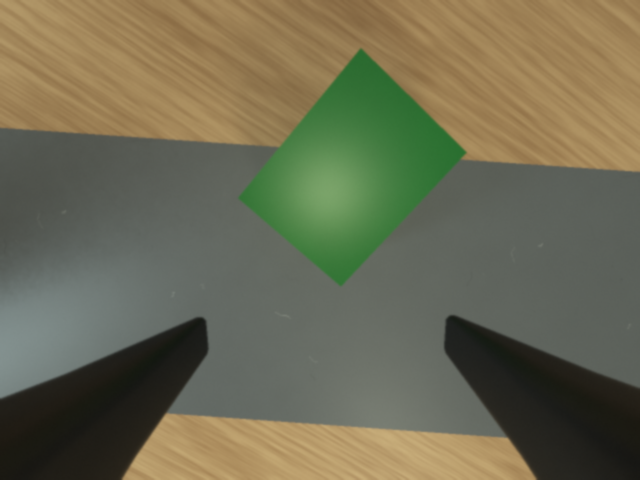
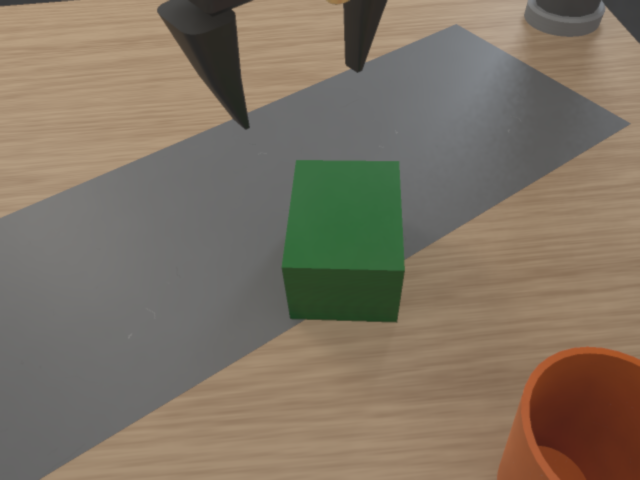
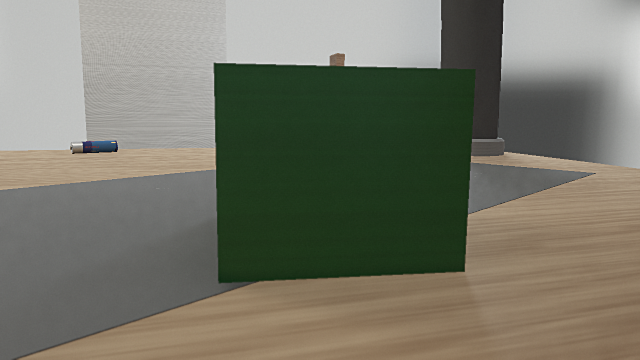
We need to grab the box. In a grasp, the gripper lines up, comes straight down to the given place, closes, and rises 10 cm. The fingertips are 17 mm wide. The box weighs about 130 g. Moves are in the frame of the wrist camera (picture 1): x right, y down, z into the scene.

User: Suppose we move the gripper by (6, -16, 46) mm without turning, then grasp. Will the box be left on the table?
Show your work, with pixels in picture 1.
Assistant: Open fingertips: (251, 278) and (417, 276)
Their height above the table: 72 mm
Way in: clear.
Between the pads: nothing. They close 6 mm short of it.
Answer: Yes
